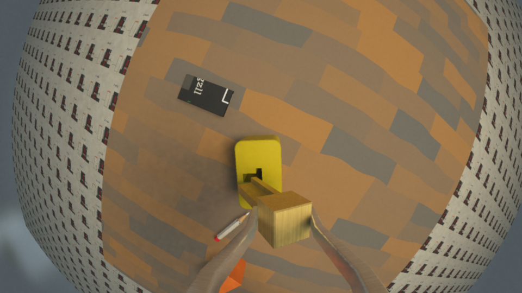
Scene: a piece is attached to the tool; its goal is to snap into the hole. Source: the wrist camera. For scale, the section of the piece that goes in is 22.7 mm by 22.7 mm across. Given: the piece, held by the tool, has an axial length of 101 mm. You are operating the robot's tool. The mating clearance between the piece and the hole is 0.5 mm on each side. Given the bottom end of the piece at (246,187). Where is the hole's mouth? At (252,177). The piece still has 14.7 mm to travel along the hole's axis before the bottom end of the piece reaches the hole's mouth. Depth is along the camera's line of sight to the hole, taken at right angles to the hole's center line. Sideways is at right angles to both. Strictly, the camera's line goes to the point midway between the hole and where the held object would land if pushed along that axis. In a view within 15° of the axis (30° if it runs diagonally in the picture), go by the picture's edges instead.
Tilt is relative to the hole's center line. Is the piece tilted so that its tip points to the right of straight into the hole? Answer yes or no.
no

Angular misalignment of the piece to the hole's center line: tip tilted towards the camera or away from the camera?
Away

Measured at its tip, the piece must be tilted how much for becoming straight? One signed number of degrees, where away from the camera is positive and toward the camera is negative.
-13°

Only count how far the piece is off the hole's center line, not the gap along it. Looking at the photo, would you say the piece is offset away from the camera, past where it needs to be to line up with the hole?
Yes

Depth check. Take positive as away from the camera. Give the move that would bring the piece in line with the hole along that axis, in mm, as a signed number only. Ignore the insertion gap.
-8
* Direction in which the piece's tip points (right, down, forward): [-0.40, -0.10, 0.91]
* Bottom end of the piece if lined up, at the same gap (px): (251,181)
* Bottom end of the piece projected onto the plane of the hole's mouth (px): (248,182)
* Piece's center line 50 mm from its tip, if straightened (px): (239,206)
